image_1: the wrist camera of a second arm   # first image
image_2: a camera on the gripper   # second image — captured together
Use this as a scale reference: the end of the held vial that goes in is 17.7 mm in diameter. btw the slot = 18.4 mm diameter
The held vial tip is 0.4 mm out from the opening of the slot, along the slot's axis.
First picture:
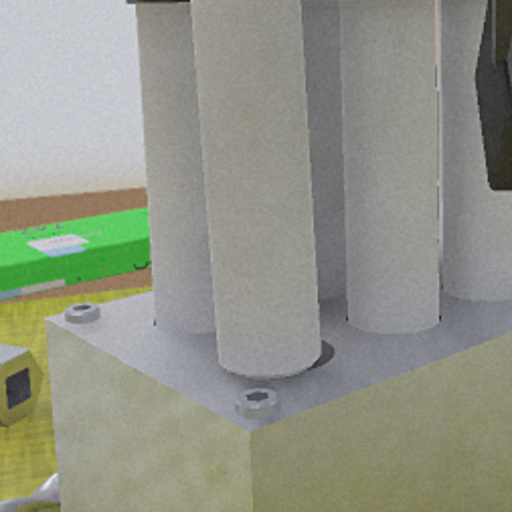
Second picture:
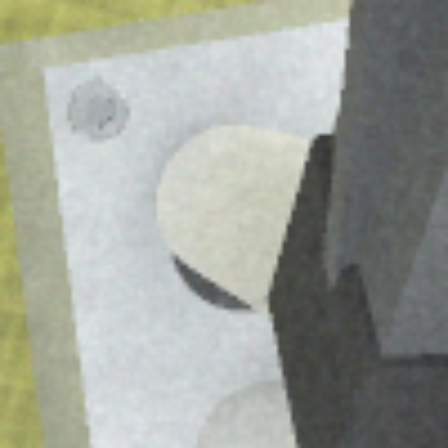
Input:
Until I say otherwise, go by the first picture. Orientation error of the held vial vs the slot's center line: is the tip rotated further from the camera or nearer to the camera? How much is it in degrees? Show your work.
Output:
If it were straight, the held vial would be seen about 68° from end-on
It's seen about 68° from end-on
Its back end leans 68 - 68 = 0°
So: 0 deg
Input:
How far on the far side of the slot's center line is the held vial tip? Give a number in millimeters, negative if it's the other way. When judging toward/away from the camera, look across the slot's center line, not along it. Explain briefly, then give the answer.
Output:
The first picture: tip at (270, 360), slot at (283, 353)
The second picture: tip at (230, 201), slot at (248, 233)
Let g be the gap along the axis, d the offset away from the first picture's camera, and s the offset to the right in the first picture
s ≈ -2.3 mm
In the first picture it looks -1.0 mm out along the axis: 0.93 g + 0.36 d = -1.0
In the second picture it looks -3.7 mm out along the axis: 0.26 g + 0.96 d + 0.05 s = -3.7
Solving: g = 0.4 mm, d = -3.8 mm
So: -3.8
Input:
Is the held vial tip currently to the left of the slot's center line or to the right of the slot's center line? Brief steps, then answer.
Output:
Tip at (270, 360), slot at (283, 353)
Gap along the axis ≈ 0.4 mm
Pushed straight in, it lands at (270, 362)
Its miss has a component of 13.4 px to the left
Scale that way ≈ 5.73 px/mm
Offset = 13.4 / 5.73 = 2.3 mm
So: Left
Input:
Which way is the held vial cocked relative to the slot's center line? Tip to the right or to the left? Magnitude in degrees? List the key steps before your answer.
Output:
Tip at (270, 360)
50 mm back along its center line: (250, 71)
If it were straight, that would be at (258, 71)
The difference has a component of 7.4 px to the left
At about 6.12 px/mm, that's 7.4 / 6.12 = 1.2 mm
Its back end leans asin(1.2 / 50) = 1° that way, so its tip points to the right
So: Right, 1 deg
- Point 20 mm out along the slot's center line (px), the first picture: (279, 243)
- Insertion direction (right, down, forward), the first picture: [0.03, 0.98, 0.17]
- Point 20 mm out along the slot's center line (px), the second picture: (290, 259)
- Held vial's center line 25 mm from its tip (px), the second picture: (283, 223)
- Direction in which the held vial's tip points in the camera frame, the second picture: [-0.01, -0.22, 0.98]
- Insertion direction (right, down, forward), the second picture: [-0.01, -0.25, 0.97]
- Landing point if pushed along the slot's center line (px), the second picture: (229, 200)
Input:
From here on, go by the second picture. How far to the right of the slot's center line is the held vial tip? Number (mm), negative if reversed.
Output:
-2.3
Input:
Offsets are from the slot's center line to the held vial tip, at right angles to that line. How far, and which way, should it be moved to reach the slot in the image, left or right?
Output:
2.3 mm right
